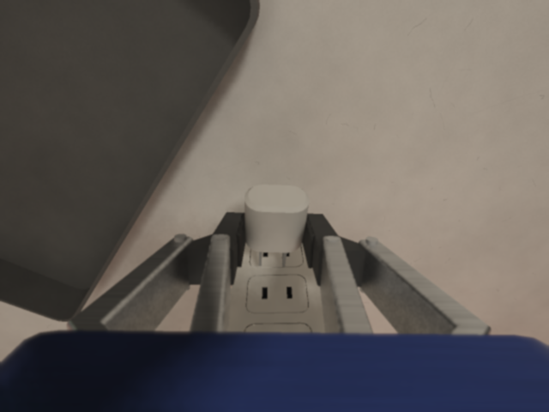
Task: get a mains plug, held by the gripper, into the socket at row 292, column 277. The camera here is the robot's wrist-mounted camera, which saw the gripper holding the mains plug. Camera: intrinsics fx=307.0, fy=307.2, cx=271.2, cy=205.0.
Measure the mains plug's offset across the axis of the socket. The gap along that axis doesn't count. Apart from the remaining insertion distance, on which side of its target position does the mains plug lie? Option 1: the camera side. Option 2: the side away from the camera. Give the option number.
2
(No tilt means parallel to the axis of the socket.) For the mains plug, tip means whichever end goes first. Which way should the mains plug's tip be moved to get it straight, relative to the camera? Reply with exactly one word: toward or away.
toward
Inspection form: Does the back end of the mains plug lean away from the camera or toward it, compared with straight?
The back end leans 12° toward the camera.
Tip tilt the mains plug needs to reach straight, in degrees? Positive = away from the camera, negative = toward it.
-12°
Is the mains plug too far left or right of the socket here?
left
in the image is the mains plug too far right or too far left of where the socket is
too far left
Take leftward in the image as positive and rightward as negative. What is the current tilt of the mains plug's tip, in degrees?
4°
